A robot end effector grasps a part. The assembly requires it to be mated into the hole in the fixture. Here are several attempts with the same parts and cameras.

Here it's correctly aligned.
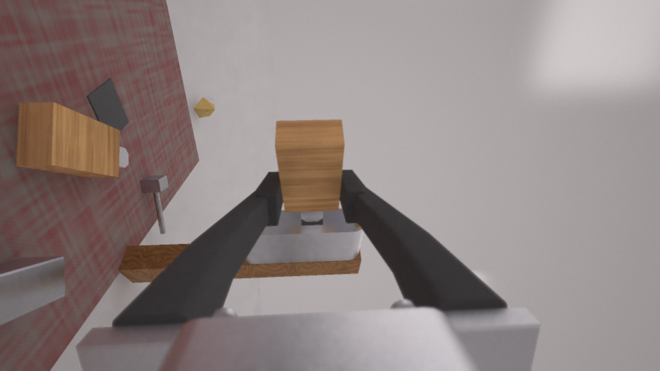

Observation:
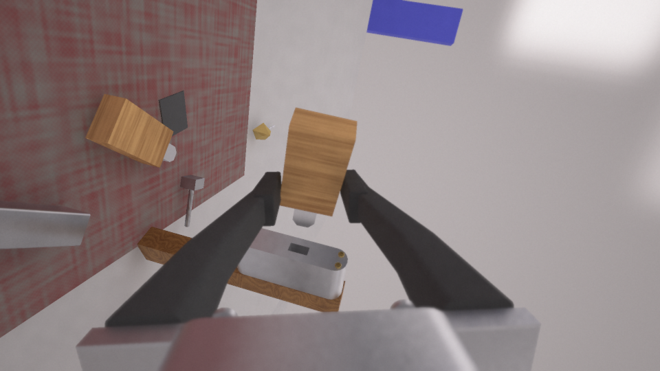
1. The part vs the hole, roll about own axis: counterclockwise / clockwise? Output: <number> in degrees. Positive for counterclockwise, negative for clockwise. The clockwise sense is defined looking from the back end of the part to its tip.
+9
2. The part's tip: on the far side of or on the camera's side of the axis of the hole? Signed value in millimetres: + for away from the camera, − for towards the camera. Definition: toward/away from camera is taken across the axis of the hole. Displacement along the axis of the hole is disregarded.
-1.1
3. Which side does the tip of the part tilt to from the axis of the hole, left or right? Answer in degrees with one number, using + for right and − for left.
-7
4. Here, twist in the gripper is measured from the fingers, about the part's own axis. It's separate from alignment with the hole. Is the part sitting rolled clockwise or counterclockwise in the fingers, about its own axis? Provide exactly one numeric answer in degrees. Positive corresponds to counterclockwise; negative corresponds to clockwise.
-10
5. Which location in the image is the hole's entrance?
(298, 249)
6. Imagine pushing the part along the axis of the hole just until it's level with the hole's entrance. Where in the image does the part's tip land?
(302, 250)
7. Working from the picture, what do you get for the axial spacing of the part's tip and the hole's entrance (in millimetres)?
29.5 mm
